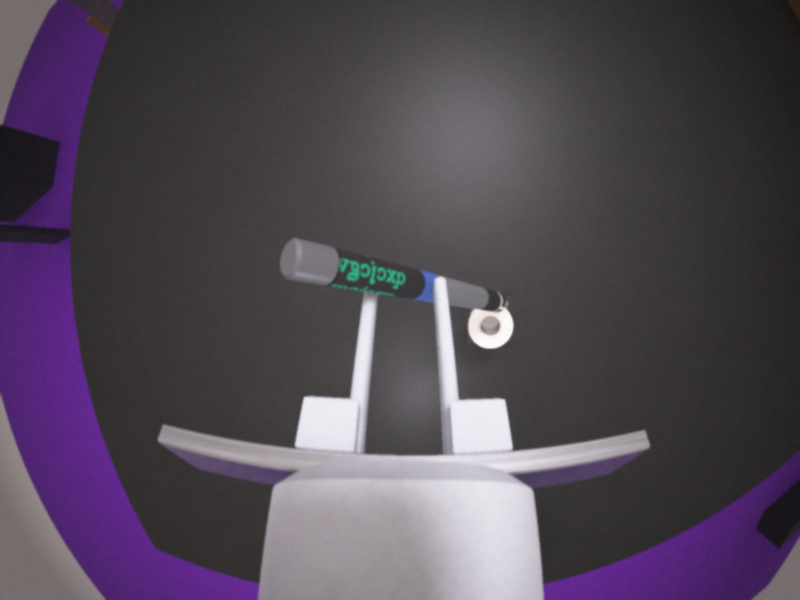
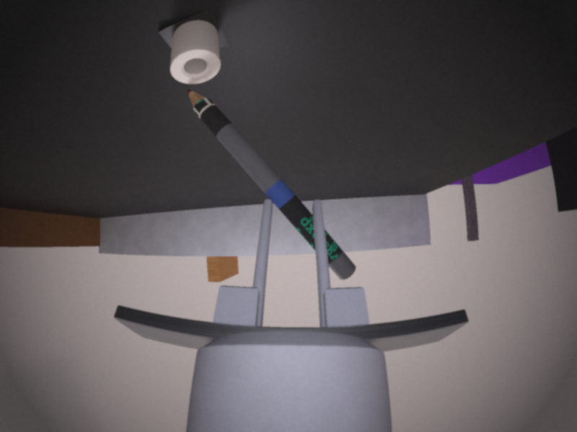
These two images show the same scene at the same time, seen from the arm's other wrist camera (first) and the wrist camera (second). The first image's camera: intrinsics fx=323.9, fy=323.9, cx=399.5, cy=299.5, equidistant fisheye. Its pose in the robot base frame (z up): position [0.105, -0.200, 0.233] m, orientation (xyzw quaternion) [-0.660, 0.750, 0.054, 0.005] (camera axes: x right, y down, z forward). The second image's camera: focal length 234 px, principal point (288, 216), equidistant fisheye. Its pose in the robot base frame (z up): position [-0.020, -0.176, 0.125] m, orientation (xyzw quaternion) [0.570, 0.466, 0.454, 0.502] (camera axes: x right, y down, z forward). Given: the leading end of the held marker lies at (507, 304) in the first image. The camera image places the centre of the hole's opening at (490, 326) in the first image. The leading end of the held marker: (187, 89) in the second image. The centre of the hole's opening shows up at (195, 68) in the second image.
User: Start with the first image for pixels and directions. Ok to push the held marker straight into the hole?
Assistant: Not yet. Swing the held marker's back end 28.3 degrees to the right and 9.6 degrees toward the bottom of the picture, pivoting on its leading end. Move the held marker 10.3 mm to the left and 14.1 mm toward the bottom of the picture. Then push it straight in.

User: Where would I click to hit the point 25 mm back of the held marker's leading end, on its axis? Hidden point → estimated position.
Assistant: (490, 300)

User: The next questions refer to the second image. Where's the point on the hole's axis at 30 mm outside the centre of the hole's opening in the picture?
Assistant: (197, 109)

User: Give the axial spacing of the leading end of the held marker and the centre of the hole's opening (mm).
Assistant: 1.9

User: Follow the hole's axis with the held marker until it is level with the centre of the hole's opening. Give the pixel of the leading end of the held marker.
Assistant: (187, 87)

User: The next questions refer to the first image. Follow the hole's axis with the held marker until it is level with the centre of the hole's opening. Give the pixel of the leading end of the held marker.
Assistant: (507, 304)
